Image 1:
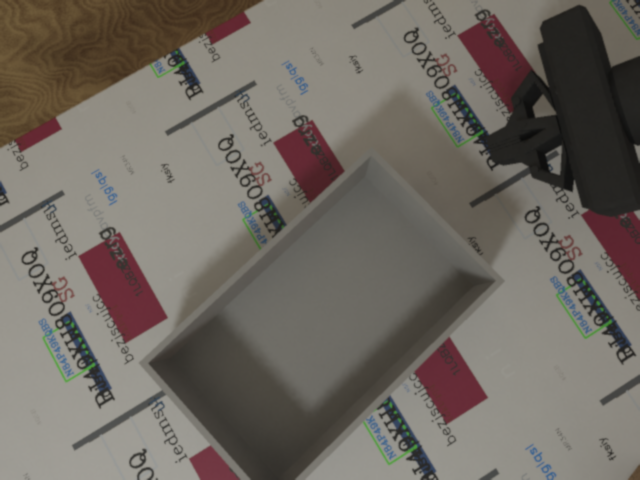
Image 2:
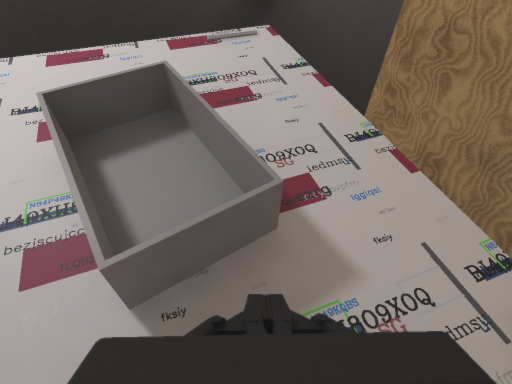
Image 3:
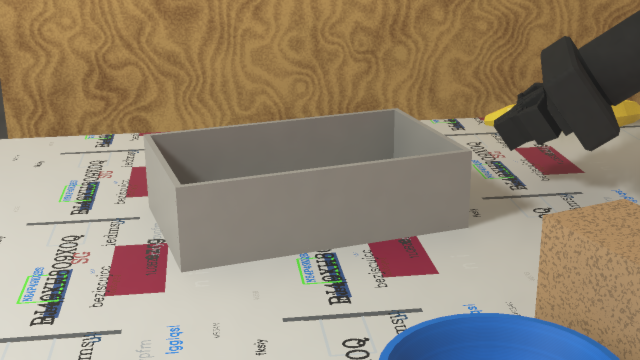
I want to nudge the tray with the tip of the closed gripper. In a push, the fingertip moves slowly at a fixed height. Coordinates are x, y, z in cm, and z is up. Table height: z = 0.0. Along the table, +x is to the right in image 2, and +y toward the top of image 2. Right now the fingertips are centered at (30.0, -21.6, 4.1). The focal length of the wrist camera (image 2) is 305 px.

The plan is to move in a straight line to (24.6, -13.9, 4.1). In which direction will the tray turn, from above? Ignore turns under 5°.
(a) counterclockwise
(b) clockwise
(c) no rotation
c

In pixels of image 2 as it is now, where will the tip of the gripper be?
(182, 195)

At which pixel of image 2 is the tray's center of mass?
(154, 165)

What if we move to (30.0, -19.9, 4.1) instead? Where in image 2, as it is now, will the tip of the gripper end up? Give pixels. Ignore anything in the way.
(264, 281)

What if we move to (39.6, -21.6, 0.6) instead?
(424, 336)

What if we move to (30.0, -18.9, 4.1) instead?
(264, 264)

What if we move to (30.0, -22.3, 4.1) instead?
(265, 327)

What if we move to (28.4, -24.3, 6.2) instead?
(228, 364)

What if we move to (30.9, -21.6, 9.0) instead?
(294, 268)
